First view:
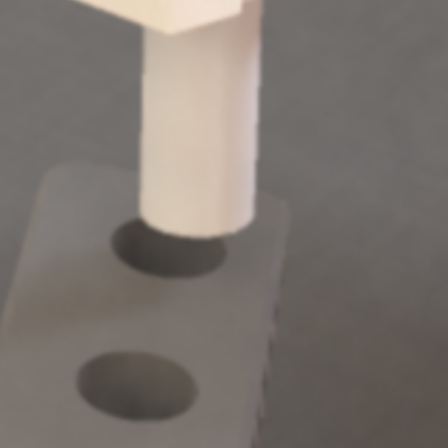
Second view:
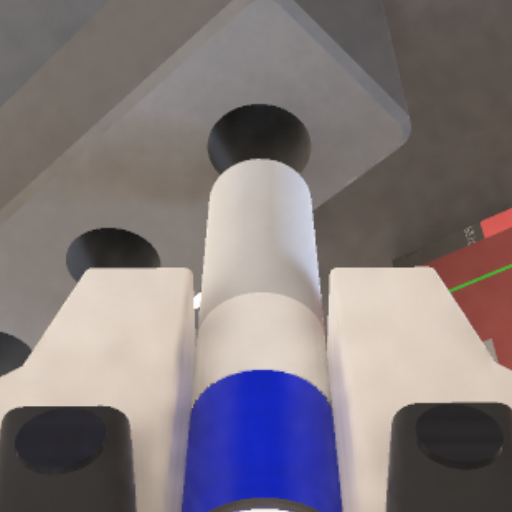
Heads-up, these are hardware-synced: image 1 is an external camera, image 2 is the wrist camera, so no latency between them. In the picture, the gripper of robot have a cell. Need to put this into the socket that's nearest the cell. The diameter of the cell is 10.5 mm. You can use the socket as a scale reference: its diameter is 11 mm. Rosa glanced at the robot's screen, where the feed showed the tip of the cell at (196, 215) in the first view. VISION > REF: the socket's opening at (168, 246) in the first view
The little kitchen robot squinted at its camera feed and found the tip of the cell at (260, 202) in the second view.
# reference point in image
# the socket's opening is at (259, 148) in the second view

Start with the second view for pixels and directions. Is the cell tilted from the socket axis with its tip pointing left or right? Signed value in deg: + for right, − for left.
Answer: -0.2
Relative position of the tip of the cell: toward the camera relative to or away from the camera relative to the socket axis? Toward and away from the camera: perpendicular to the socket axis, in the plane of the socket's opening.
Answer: away
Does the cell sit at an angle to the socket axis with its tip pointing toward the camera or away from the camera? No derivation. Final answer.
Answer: away
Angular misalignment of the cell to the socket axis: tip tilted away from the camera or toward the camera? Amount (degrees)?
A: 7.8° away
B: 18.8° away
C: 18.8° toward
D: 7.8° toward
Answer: A
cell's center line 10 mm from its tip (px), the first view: (199, 116)
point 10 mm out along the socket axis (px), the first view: (180, 156)
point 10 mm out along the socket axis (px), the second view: (259, 207)
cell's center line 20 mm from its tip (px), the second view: (261, 321)
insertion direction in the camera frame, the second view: [-0.03, -0.64, 0.77]
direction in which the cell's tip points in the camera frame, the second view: [-0.04, -0.53, 0.85]
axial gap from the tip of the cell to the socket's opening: 5.2 mm
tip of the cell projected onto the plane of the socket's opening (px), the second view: (260, 172)
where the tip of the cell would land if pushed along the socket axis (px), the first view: (190, 262)
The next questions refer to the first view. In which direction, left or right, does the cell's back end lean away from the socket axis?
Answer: left
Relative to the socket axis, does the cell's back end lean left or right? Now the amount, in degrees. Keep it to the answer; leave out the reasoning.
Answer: 5.2° left
